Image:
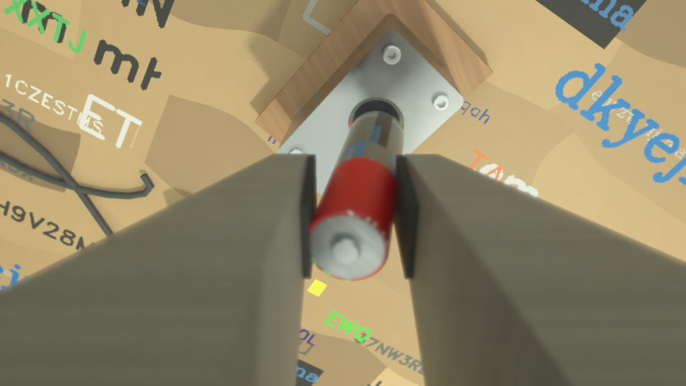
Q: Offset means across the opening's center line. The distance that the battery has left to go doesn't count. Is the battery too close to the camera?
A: Yes.
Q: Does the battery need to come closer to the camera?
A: No.
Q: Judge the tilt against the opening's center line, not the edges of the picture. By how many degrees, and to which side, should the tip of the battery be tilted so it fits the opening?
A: 5° to the left
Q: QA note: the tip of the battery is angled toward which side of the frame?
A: Right
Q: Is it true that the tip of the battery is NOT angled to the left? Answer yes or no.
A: yes
